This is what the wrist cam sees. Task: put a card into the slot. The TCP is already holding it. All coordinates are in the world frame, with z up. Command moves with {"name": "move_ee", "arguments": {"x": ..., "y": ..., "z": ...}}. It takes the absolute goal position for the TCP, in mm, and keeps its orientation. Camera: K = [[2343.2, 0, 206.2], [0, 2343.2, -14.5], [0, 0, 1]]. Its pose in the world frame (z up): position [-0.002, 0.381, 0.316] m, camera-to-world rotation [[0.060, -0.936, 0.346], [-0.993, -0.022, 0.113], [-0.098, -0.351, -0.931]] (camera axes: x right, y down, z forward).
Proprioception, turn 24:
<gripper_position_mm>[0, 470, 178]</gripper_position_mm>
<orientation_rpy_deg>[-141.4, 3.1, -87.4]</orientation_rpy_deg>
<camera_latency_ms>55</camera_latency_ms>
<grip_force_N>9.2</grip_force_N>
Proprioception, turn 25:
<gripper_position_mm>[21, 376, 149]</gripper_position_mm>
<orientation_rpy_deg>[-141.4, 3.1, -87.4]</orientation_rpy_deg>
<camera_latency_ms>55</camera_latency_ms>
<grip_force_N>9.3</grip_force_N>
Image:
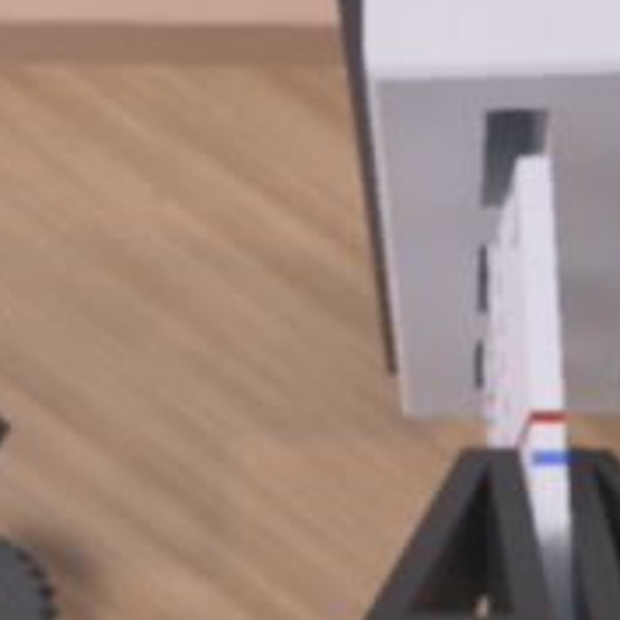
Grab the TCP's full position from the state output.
[21, 376, 149]
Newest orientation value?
[-141.4, 3.1, -87.4]
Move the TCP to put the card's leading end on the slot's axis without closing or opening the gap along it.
{"name": "move_ee", "arguments": {"x": 21, "y": 376, "z": 149}}
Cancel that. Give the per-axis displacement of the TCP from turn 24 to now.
[21, -94, -29]
